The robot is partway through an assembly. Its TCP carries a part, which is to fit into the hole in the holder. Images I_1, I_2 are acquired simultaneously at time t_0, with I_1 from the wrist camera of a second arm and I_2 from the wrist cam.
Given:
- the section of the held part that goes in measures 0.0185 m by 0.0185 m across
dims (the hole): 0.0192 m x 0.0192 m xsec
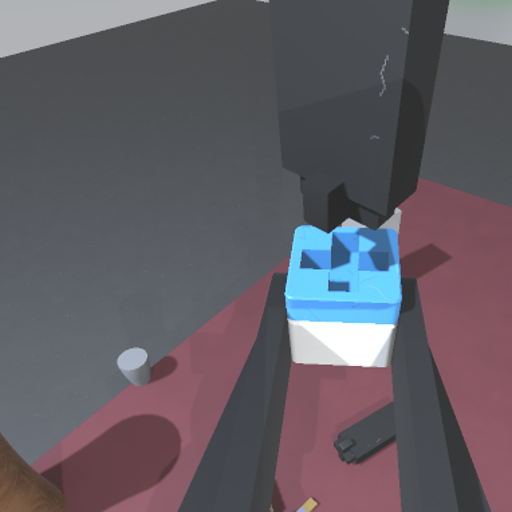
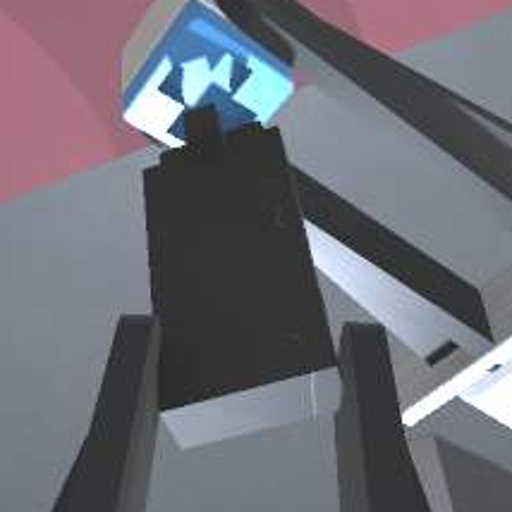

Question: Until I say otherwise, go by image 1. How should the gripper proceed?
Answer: Turn the part 36° anticlockwise, as seen from its rear end. Then push it straight in.

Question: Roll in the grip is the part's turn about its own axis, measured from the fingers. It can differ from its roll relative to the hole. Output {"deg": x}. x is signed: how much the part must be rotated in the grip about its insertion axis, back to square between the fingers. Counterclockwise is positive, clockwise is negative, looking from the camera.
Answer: {"deg": -17}

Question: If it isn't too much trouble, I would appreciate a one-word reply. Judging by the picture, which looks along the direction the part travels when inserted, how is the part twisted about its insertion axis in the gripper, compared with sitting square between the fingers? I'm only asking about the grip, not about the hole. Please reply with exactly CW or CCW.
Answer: CCW
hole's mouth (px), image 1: (344, 260)
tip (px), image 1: (346, 205)
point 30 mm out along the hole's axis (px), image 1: (349, 126)
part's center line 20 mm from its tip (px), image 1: (350, 102)
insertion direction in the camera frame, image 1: [0.01, 0.65, 0.76]
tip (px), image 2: (213, 148)
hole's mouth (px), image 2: (208, 102)
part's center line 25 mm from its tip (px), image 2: (228, 244)
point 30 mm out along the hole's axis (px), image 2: (221, 206)
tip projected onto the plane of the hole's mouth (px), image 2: (207, 102)
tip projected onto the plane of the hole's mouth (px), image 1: (344, 260)

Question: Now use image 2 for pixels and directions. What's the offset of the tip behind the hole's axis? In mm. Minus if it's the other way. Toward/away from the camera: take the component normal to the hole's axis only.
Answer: 0.1
